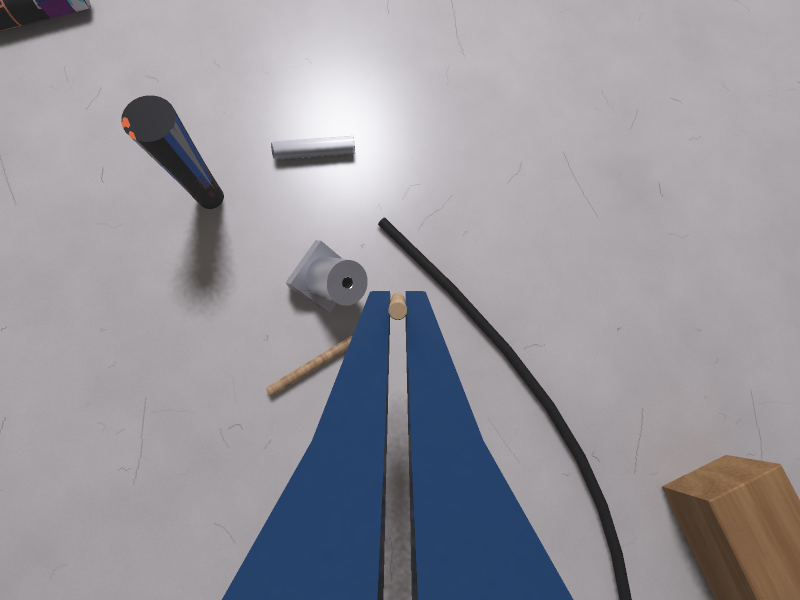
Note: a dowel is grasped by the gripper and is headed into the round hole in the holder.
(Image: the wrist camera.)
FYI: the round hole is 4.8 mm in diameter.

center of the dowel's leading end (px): [397, 299]
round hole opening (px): [347, 282]
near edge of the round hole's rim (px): [342, 281]
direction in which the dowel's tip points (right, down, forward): [0.00, -0.07, 1.00]
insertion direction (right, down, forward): [-0.57, -0.14, 0.81]
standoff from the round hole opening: 36.1 mm
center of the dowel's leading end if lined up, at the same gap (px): [397, 294]
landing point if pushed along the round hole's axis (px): [348, 286]
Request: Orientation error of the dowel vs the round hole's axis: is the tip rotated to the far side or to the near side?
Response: far side
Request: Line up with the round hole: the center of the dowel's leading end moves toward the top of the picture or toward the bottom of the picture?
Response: up
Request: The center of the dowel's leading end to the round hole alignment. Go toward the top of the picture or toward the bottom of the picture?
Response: up
